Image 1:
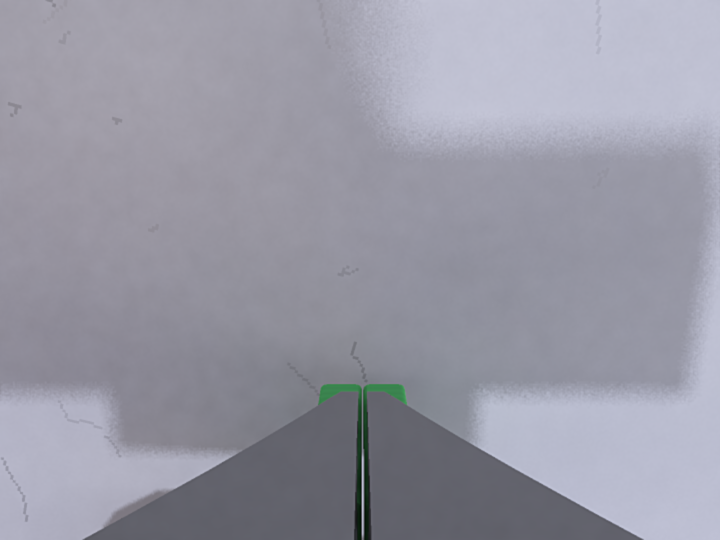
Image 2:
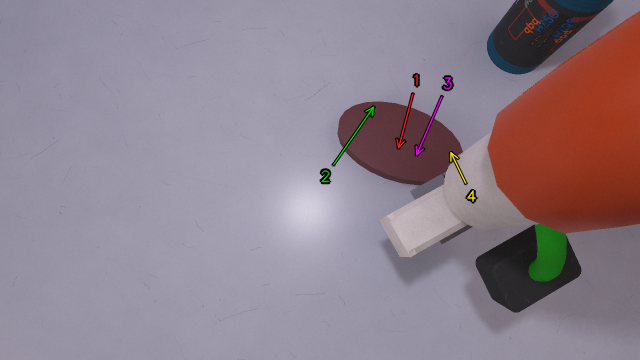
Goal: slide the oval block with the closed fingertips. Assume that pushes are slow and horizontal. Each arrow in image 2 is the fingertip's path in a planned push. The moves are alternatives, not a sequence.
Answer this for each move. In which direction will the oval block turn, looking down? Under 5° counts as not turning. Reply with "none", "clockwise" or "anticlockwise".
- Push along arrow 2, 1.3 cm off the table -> clockwise
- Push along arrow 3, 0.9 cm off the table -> clockwise
